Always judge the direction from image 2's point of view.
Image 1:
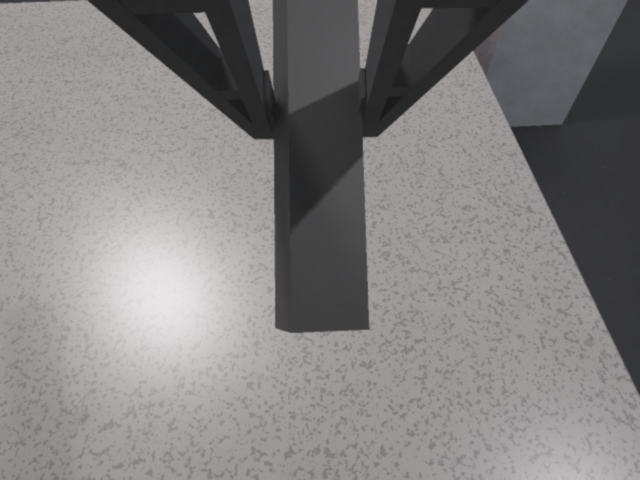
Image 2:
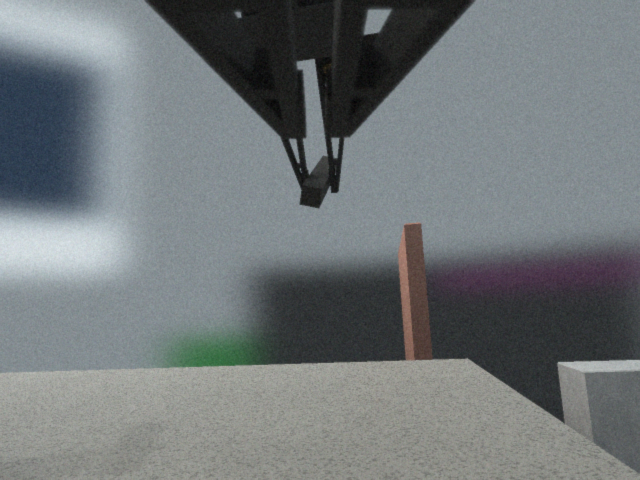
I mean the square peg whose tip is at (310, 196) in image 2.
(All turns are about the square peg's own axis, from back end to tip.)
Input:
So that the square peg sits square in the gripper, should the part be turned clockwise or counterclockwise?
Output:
counterclockwise
